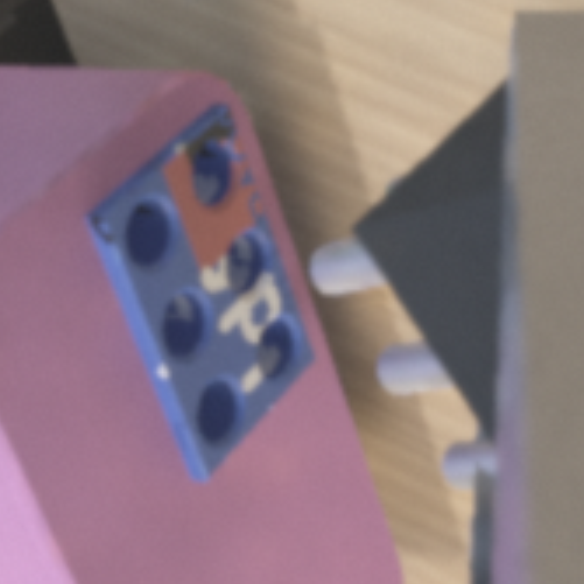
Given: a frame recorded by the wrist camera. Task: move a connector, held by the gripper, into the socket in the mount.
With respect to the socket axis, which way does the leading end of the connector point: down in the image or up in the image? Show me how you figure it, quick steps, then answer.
Leading end at [431, 332]
10 mm back along its center line: [500, 320]
If it were straight, that would be at [519, 343]
The difference has a component of 20.5 px up in the image
At about 10.57 px/mm, that's 20.5 / 10.57 = 1.9 mm
Its tail end leans asin(1.9 / 10) = 11° that way, so its leading end points down in the image
Final answer: down

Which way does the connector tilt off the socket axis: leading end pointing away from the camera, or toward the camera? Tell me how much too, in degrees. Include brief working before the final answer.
If it were straight, the connector would be seen about 58° from end-on
It's seen about 41° from end-on
Its tail end leans 58 - 41 = 17° toward the camera, so its leading end points away from the camera
Final answer: away, 17°

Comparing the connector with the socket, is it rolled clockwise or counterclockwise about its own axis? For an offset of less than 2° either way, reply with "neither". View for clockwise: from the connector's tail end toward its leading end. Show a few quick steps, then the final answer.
Across its leading end, its midline runs from [358, 220] to [501, 439]
Matched to the socket, that would run from [359, 218] to [500, 441]
So it's rolled about 1° counterclockwise
Final answer: neither

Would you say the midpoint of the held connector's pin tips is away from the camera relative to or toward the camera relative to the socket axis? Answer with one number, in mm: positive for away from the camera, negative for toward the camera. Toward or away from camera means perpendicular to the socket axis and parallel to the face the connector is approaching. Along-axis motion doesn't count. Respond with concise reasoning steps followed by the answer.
Leading end at [431, 332], socket at [219, 294]
Gap along the axis ≈ 31.1 mm
Pushed straight in, it lands at [191, 301]
Its miss has a component of 26.2 px toward the camera
Scale that way ≈ 5.81 px/mm
Offset = 26.2 / 5.81 = 4.5 mm
Final answer: -4.5

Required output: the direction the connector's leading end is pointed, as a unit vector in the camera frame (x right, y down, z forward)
[-0.59, 0.14, 0.79]
